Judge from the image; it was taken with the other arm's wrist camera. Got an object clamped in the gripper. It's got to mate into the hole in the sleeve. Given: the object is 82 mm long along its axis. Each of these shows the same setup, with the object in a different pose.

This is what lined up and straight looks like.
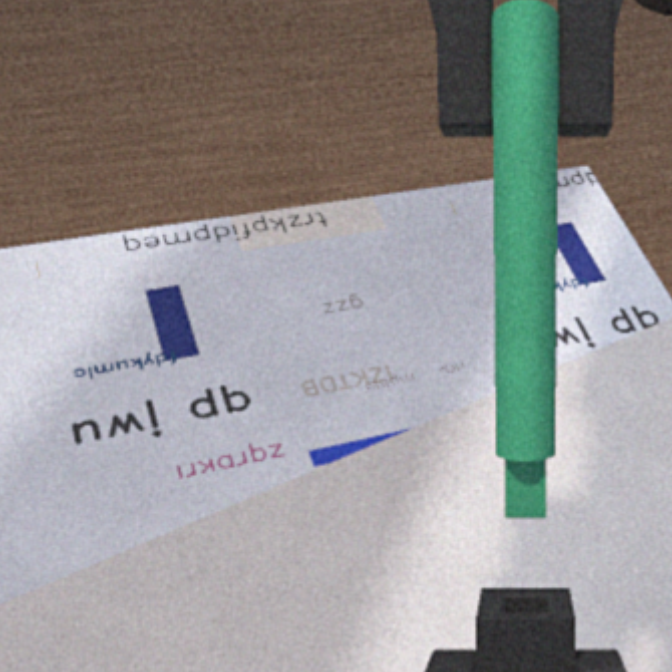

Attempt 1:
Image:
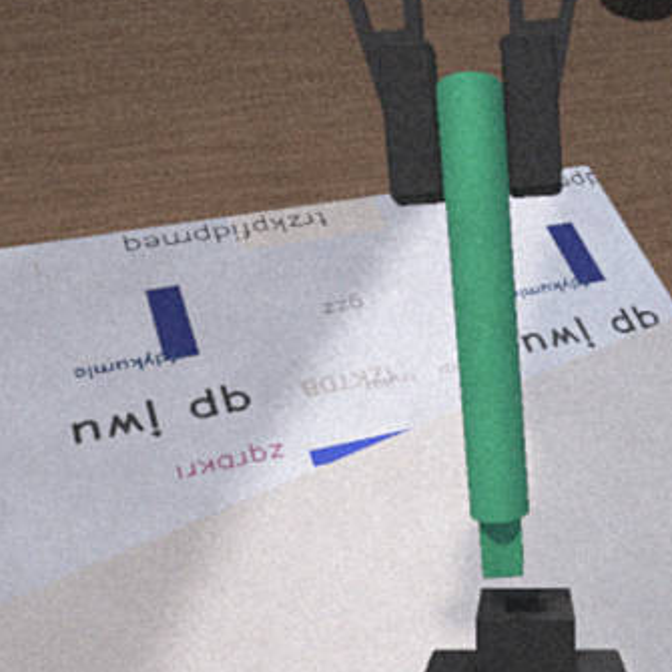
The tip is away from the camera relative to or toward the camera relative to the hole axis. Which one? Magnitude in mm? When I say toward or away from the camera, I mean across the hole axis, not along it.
toward, 2 mm

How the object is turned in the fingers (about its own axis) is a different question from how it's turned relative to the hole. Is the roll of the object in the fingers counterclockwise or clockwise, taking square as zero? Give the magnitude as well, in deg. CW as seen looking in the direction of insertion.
0°

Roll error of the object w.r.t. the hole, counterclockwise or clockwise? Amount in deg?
0°

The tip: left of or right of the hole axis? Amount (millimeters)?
left, 4 mm
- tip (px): (504, 570)
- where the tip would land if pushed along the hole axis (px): (504, 605)
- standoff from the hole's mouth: 7 mm
